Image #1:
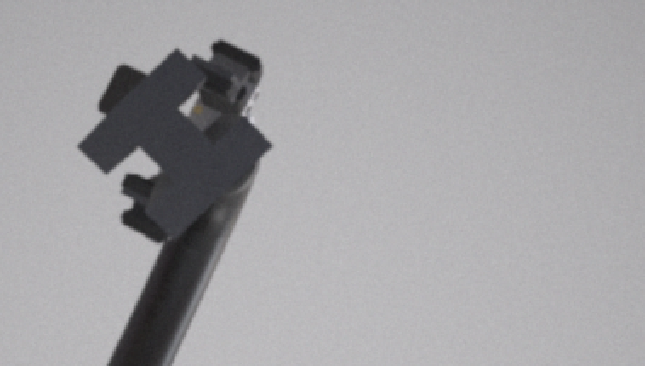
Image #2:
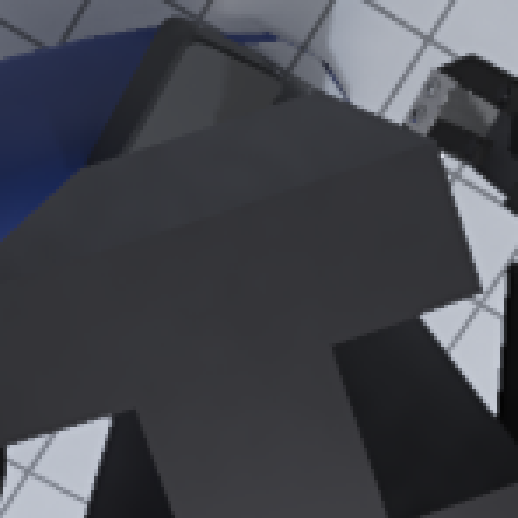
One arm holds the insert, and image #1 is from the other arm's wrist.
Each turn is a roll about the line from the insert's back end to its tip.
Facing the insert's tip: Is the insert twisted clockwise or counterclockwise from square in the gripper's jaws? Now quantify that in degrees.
Clockwise, 18°
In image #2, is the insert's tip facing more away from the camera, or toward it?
Away
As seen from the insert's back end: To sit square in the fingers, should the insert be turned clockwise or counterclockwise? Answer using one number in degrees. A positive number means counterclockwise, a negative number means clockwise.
-18
